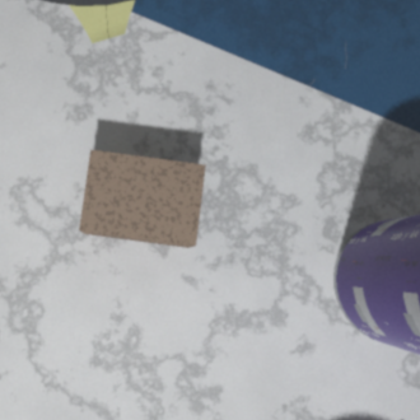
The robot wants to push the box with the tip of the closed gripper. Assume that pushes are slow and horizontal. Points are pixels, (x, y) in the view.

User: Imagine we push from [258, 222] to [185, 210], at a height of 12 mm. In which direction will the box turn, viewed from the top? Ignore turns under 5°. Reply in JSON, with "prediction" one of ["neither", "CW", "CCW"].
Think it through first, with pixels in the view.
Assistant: In the view, it goes mostly left.
The center of mass is at [142, 201].
The push's line passes through the center of mass.
Pushing left, through the center of mass, slides it with almost no turn.
Answer: {"prediction": "neither"}
